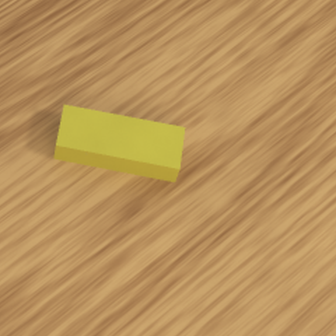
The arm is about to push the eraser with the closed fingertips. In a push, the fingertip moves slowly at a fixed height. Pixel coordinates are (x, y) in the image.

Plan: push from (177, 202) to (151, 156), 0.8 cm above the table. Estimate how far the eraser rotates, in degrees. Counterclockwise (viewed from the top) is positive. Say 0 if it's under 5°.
18
